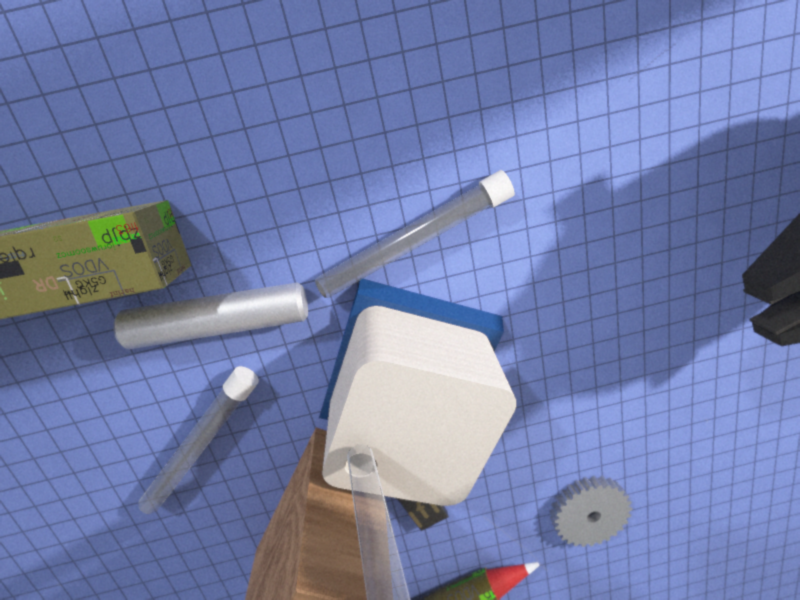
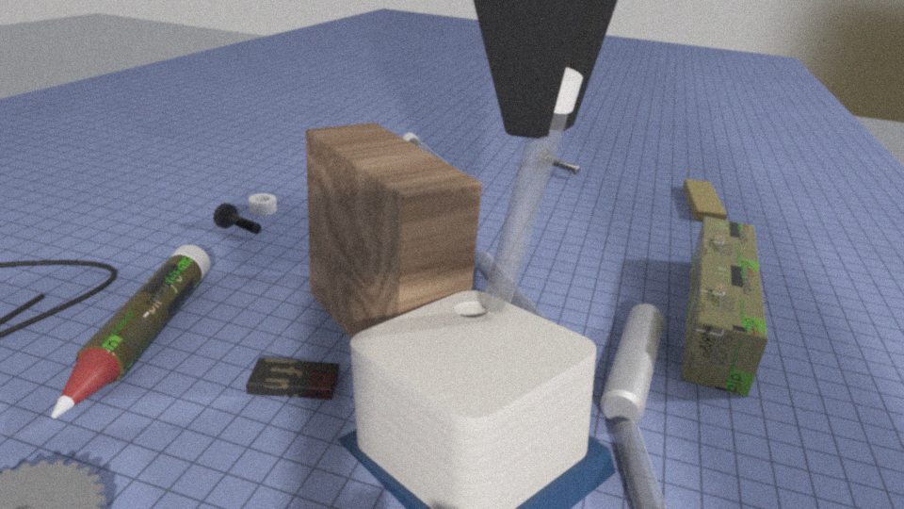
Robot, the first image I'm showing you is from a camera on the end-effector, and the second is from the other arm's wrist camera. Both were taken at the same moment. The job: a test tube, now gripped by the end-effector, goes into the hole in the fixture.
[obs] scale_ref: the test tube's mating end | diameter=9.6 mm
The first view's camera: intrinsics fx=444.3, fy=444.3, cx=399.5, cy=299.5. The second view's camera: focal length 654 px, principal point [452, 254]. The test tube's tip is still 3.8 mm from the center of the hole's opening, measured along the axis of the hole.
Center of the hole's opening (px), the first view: [361, 465]
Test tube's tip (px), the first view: [359, 455]
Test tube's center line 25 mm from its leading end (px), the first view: [367, 495]
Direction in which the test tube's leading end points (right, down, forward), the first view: [-0.19, -0.18, 0.97]
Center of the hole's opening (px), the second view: [471, 309]
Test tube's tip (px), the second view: [495, 305]
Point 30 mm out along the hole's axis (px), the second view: [472, 231]
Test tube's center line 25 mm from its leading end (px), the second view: [511, 249]
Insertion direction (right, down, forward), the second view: [0.00, 0.93, 0.38]
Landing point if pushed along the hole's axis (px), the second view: [495, 315]
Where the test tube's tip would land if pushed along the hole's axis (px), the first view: [360, 447]

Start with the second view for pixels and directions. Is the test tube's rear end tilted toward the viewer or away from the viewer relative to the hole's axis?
Toward

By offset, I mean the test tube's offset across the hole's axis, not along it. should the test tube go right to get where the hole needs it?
no

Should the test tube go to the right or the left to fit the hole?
It should go to the left.

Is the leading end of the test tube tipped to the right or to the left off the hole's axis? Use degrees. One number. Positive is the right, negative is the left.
-11

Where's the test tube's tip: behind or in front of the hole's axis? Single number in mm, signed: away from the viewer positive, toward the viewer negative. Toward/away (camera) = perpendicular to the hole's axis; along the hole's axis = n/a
-4.3

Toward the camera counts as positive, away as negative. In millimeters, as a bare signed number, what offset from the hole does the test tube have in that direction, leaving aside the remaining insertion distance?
4.3

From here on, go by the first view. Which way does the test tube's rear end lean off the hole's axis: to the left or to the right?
Right

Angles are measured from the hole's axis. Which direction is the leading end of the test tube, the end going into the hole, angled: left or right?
left
